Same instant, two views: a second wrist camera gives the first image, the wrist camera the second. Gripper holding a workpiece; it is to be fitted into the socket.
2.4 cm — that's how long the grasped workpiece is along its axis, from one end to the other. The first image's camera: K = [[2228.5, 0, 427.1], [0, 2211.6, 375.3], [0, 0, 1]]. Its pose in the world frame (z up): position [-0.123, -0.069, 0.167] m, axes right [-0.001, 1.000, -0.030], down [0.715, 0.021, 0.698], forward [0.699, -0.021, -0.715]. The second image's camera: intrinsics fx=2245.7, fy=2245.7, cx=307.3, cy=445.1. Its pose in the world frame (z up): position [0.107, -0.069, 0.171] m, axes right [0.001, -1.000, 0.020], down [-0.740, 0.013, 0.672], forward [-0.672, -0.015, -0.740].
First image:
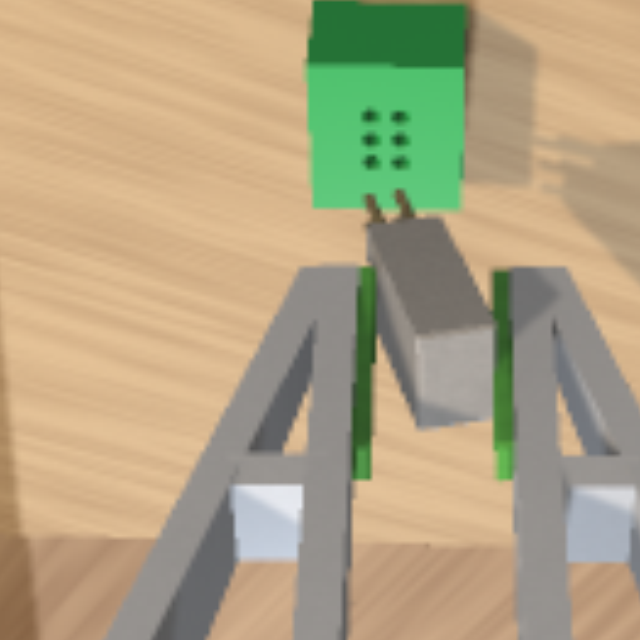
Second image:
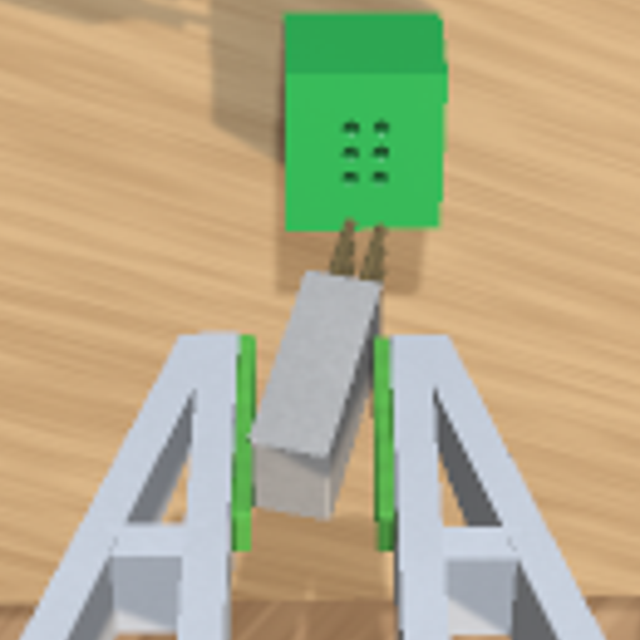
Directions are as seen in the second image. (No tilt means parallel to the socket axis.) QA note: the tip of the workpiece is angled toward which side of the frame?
Right
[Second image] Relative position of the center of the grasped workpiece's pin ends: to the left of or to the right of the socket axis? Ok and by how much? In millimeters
left, 0.5 mm
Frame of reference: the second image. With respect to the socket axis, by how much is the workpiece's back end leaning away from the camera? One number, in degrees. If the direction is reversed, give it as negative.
10
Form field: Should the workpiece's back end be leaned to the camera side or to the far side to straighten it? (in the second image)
The back end should be leaned 10° to the camera side.
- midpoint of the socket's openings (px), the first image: (386, 140)
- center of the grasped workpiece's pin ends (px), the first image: (384, 223)
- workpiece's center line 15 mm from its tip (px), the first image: (427, 315)
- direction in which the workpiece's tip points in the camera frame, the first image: [-0.24, -0.54, 0.81]
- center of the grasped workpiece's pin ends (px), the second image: (365, 247)
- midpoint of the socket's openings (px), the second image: (365, 154)
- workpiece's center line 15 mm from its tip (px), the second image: (320, 387)
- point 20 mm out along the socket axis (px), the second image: (375, 301)
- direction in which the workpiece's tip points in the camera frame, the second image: [0.25, -0.77, 0.58]
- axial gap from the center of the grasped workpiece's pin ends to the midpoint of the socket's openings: 12.0 mm
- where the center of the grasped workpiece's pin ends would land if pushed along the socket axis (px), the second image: (360, 161)
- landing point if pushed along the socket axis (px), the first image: (390, 134)
